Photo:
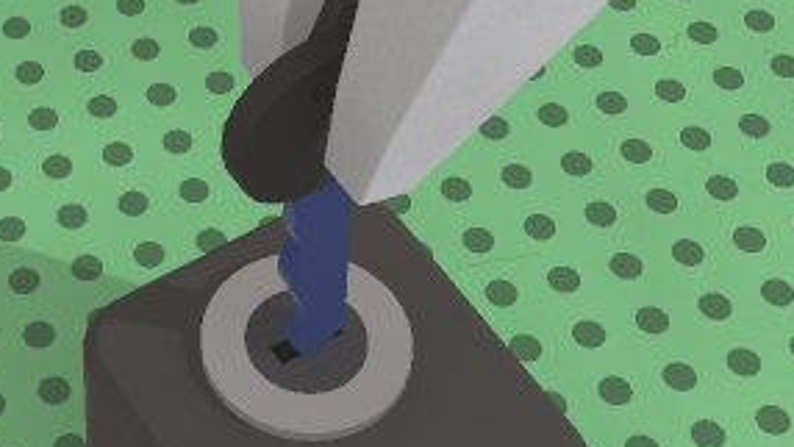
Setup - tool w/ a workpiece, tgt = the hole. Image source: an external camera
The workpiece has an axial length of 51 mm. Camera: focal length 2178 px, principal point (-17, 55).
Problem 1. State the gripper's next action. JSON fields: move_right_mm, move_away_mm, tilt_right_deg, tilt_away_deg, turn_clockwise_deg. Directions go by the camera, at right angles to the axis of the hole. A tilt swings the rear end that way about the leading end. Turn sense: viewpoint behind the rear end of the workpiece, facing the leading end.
{"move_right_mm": -0.4, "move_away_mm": 0.7, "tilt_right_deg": 3, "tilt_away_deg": -1, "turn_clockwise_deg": 0}
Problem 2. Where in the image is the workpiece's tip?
(309, 344)
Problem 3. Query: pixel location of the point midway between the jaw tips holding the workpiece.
(319, 133)
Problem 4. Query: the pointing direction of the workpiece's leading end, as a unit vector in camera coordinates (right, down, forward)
[0.10, 0.64, 0.76]
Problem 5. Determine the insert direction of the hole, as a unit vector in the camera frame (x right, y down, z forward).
[0.05, 0.63, 0.78]
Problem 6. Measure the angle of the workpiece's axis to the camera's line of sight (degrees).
32.4°
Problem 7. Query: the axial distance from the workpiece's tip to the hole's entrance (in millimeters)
0.2 mm
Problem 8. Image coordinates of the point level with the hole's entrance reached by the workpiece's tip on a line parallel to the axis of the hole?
(309, 345)
